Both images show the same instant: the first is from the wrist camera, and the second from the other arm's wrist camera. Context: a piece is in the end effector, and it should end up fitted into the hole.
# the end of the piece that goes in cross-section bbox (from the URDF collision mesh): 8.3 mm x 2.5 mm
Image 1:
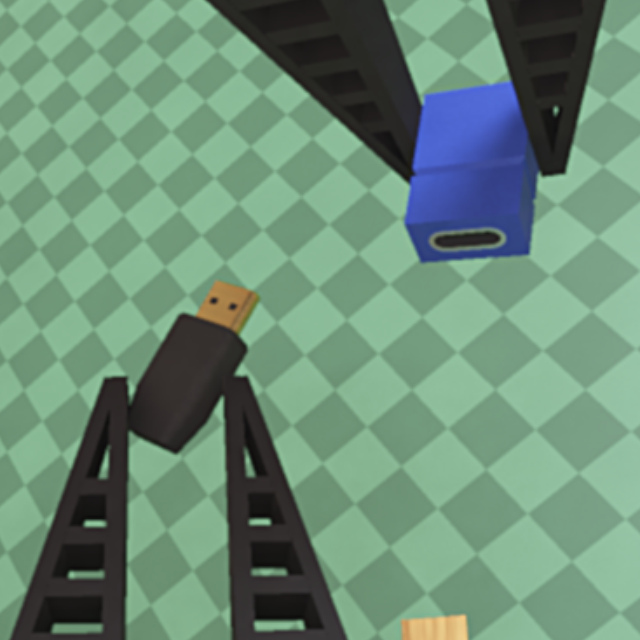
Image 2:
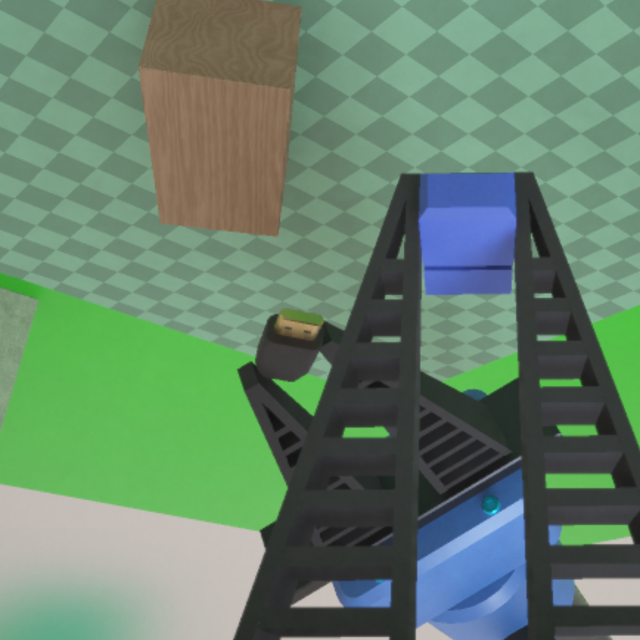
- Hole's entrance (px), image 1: (467, 239)
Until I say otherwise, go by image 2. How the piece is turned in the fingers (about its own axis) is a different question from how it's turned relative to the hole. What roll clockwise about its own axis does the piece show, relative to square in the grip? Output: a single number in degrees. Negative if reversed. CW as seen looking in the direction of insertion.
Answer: -34
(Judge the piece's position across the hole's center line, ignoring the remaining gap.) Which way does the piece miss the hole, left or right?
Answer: left
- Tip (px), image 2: (302, 316)
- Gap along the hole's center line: 8 mm
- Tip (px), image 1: (238, 288)
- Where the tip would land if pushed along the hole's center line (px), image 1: (249, 240)
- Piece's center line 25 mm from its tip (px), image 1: (151, 437)
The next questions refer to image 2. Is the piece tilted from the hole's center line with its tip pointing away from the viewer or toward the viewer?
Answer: Toward
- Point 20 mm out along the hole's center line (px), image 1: (449, 369)
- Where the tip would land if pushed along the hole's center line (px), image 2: (294, 293)
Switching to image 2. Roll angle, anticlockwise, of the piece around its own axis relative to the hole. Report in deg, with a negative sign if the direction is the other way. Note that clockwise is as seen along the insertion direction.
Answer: +2
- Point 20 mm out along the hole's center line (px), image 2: (468, 325)
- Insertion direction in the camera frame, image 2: [-0.01, -0.57, -0.82]
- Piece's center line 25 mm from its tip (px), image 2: (279, 367)
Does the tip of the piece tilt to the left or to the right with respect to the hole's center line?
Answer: Right
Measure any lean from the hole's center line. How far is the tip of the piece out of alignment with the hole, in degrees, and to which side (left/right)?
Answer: 20 degrees, right
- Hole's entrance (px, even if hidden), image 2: (468, 272)
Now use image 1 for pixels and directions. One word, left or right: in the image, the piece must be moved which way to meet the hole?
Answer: right
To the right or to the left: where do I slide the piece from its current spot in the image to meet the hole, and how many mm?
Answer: To the right, 30 mm
